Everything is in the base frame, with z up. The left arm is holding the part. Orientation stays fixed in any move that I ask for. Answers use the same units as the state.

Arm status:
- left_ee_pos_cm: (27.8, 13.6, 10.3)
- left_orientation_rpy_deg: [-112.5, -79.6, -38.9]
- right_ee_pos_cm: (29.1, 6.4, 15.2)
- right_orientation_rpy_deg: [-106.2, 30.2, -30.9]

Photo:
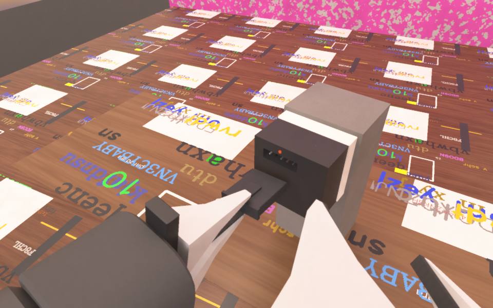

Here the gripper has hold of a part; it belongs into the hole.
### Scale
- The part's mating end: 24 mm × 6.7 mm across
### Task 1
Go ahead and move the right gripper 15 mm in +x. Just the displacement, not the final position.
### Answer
(1.5, 0.0, 0.0)
